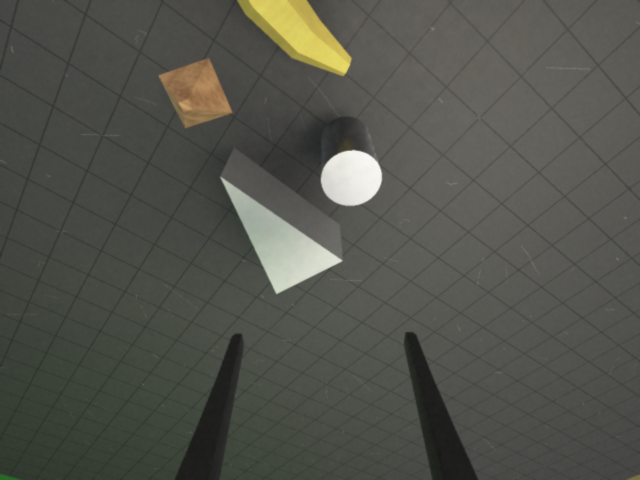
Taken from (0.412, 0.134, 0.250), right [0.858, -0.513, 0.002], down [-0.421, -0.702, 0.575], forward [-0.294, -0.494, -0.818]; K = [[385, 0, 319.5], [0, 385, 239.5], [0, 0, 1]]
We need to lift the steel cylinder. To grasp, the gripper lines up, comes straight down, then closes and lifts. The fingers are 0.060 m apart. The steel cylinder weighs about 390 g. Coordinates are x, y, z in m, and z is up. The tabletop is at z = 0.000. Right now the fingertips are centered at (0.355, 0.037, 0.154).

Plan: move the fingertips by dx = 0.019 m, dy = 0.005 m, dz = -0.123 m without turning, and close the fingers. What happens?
It's held firmly, and lifts cleanly.

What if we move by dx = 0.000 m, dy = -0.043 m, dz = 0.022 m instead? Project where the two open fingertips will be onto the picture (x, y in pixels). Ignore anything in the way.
(303, 450) and (461, 448)

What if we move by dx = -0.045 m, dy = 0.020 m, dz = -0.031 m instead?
(146, 294) and (280, 292)

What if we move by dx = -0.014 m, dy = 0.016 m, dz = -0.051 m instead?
(216, 244) and (344, 242)

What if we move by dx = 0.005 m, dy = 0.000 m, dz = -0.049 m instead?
(268, 253) and (396, 252)
